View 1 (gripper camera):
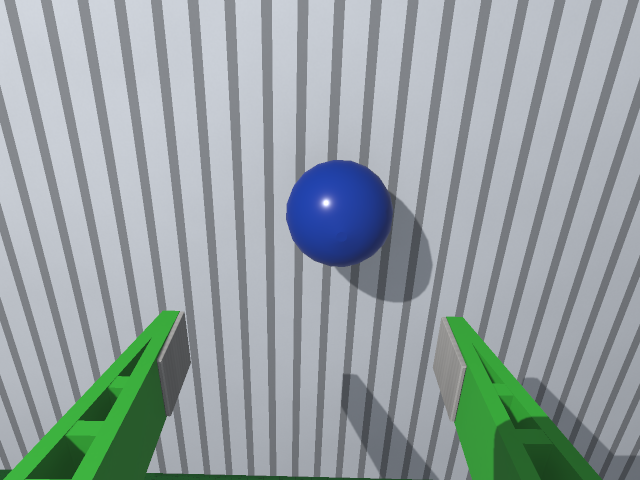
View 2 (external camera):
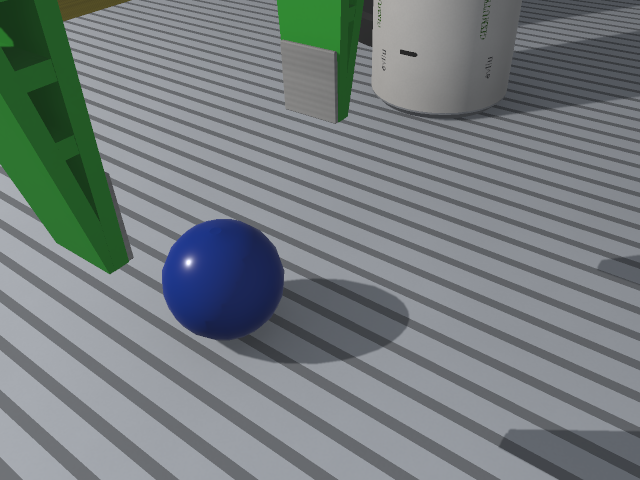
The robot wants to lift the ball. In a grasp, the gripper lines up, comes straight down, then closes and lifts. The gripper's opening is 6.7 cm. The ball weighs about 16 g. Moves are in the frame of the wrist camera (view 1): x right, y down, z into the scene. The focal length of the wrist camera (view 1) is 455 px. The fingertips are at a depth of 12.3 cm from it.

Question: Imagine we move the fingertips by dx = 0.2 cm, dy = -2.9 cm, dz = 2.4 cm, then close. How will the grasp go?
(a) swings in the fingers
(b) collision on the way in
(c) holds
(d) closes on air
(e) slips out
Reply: e

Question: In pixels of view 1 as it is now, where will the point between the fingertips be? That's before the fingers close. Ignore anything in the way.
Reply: (318, 235)
